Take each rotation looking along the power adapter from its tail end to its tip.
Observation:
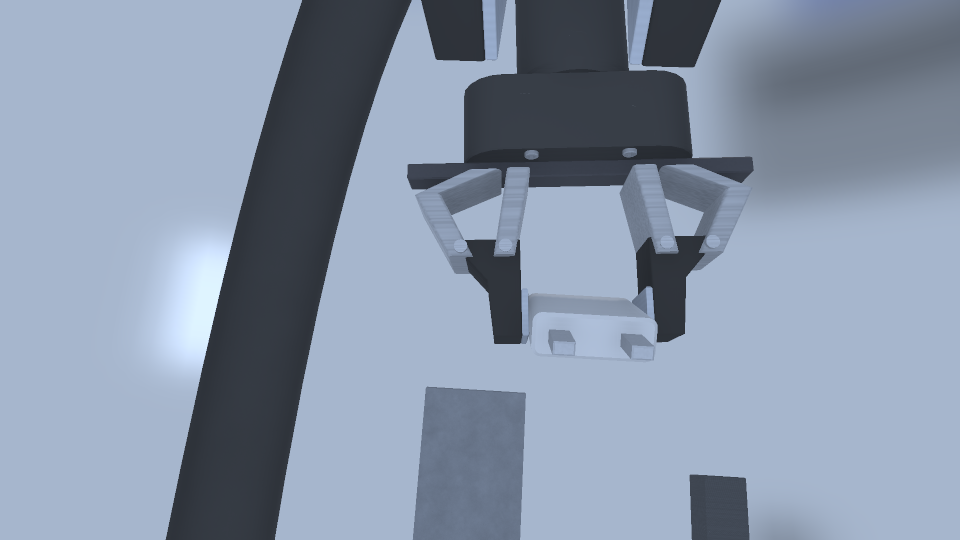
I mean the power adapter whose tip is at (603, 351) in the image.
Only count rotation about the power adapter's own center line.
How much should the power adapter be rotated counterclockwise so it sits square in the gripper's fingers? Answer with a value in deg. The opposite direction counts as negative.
-4
